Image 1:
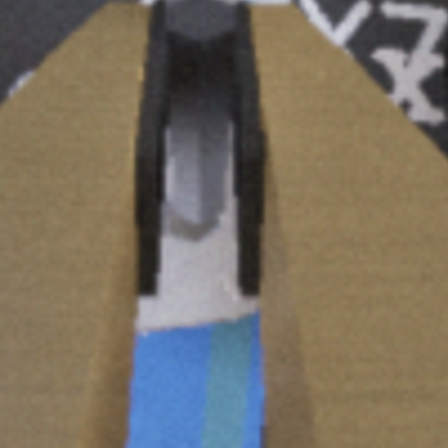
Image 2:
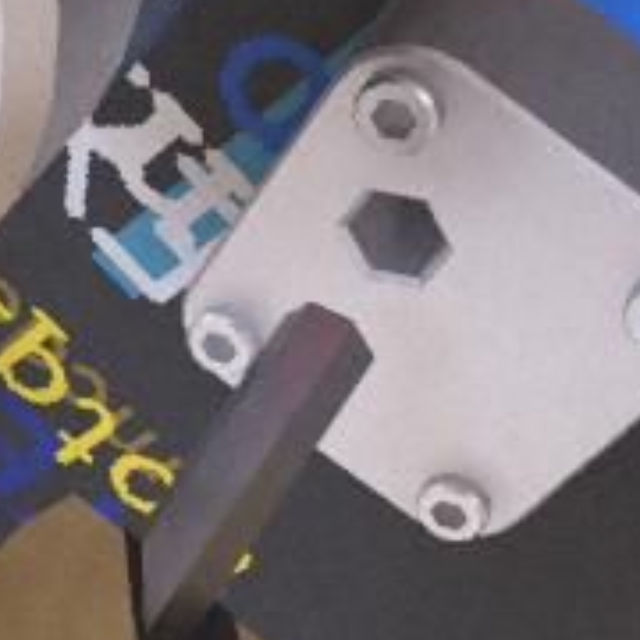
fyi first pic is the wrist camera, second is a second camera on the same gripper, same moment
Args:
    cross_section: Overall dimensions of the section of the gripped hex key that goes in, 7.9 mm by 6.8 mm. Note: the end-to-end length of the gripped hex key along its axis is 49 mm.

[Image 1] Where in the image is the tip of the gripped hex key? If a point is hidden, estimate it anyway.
(199, 200)

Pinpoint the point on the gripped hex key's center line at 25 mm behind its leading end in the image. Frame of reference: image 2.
(158, 591)

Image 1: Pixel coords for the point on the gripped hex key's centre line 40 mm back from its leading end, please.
(200, 14)

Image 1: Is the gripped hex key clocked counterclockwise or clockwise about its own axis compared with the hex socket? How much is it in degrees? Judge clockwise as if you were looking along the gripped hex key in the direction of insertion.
Clockwise, 10°

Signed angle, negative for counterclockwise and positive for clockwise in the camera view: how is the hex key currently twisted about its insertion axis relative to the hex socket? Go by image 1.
10°

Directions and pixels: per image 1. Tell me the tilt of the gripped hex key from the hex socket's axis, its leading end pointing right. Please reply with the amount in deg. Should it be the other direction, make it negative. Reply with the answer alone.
3

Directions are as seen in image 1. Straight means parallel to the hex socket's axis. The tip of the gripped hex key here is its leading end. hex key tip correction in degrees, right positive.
-3

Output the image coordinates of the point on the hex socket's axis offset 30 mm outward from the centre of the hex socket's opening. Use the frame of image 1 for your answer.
(208, 182)

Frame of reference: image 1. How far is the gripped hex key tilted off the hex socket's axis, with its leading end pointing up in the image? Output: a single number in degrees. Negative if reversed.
-21

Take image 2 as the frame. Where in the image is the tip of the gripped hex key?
(333, 331)

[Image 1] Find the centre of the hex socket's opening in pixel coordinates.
(192, 212)

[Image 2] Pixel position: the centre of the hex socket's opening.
(393, 240)

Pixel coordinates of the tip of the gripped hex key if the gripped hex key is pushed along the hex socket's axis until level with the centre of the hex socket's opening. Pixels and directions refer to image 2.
(390, 240)

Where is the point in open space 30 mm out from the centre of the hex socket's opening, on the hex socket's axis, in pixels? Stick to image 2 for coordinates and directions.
(247, 475)

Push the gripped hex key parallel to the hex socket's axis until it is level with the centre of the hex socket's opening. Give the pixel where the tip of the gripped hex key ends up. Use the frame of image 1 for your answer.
(193, 211)
